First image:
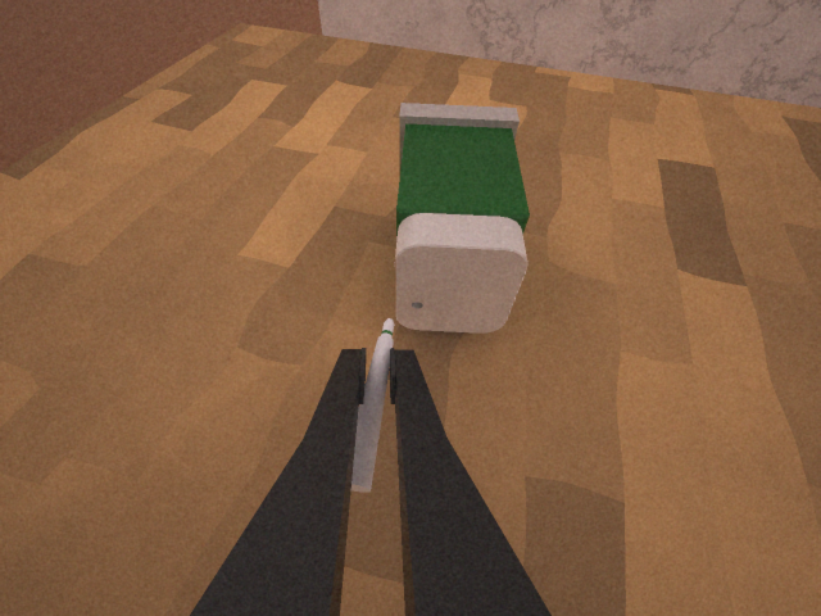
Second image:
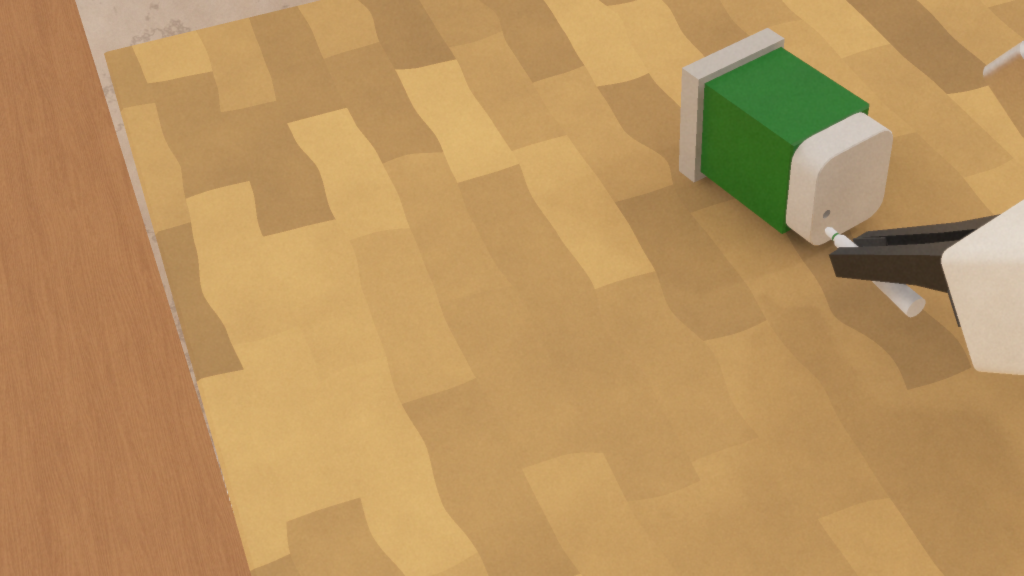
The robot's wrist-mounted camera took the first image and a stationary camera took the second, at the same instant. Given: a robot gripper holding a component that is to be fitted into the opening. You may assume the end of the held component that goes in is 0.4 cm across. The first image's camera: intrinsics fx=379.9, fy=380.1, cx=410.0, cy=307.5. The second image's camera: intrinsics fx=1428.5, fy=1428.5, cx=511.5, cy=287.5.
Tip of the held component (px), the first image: (389, 320)
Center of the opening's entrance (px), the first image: (417, 305)
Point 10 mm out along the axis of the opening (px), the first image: (416, 326)
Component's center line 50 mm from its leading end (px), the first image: (360, 457)
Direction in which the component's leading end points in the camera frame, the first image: [0.14, -0.80, 0.59]
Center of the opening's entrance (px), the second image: (826, 214)
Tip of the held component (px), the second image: (827, 229)
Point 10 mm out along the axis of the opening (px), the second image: (842, 225)
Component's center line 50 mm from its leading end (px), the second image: (902, 295)
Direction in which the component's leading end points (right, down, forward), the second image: [-0.49, -0.58, 0.65]
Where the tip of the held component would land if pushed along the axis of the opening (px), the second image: (810, 217)
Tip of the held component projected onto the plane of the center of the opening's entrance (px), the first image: (392, 298)
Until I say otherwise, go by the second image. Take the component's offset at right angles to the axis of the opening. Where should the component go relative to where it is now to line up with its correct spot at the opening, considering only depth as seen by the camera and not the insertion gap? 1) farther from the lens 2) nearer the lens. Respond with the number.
1
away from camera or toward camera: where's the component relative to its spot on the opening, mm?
toward camera, 9 mm
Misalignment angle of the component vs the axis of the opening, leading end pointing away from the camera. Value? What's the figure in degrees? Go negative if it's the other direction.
4
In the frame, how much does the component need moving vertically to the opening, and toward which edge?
5 mm, toward the top edge
